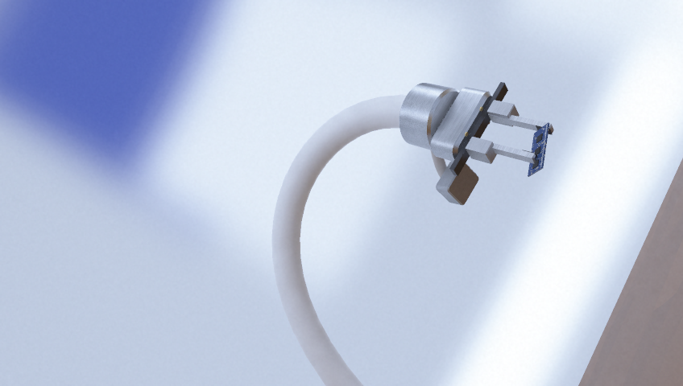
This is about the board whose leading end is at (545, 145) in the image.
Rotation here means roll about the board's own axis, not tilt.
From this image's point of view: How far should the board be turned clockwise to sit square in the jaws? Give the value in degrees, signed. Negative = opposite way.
20
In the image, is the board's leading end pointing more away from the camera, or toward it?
toward
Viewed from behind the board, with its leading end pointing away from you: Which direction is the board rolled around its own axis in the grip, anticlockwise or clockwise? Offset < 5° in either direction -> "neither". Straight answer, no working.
clockwise
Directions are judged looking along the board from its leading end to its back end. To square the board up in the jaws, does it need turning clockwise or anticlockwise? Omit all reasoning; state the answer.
clockwise
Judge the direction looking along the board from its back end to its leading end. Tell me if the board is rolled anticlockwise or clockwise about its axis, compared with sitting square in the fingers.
clockwise
